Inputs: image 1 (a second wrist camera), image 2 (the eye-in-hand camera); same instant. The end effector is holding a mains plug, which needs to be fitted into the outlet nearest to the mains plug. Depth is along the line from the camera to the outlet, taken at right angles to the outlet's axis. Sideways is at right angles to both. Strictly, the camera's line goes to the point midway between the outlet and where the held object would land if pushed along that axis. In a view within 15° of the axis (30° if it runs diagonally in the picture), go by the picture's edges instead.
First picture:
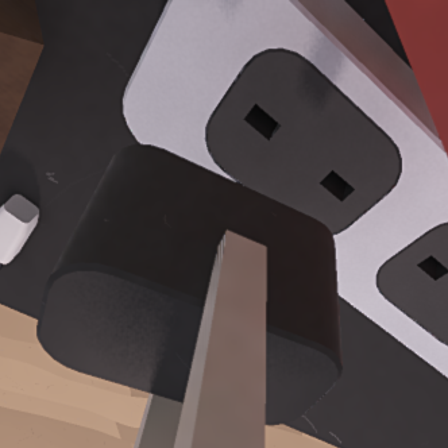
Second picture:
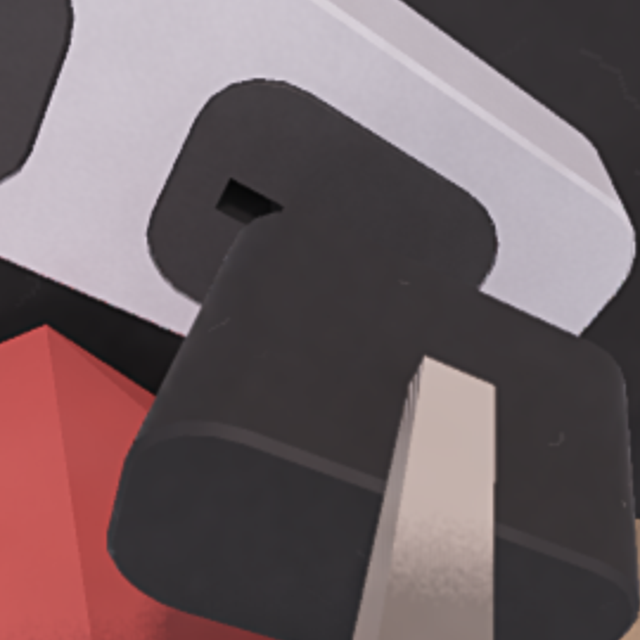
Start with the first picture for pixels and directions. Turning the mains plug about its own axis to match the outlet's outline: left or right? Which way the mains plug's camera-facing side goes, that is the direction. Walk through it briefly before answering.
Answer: Across its tip, its midline runs from (163, 157) to (286, 213)
Matched to the outlet, that would run from (168, 148) to (280, 221)
So it's rolled about 10° left
=> right
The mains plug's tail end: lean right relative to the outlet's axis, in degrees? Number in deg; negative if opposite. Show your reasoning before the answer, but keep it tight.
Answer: Tip at (227, 186)
30 mm back along its center line: (208, 282)
If it were straight, that would be at (176, 279)
The difference has a component of 31.0 px right
At about 5.9 px/mm, that's 31.0 / 5.9 = 5.3 mm
Its tail end leans asin(5.3 / 30) = 10° that way, so its tip points left
=> 10
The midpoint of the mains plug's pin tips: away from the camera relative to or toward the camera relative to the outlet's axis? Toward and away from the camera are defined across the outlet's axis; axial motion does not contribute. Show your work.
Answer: The first picture: tip at (227, 186), outlet at (301, 155)
The second picture: tip at (436, 285), outlet at (328, 249)
Let g be the gap along the axis, d the offset away from the first picture's camera, and s the offset to the right in the first picture
s ≈ -11.2 mm
In the first picture it looks 11.9 mm out along the axis: 0.5 g + 0.86 d + 0.08 s = 11.9
In the second picture it looks 3.5 mm out along the axis: 0.5 g - 0.83 d - 0.24 s = 3.5
Solving: g = 13.4 mm, d = 7.1 mm
=> away
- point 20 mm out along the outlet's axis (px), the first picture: (280, 205)
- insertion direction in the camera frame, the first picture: [0.23, -0.72, 0.66]
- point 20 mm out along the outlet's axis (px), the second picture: (330, 339)
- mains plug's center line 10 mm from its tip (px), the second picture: (427, 333)
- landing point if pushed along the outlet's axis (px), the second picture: (427, 229)
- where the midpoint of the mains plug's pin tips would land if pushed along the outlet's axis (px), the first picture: (245, 155)
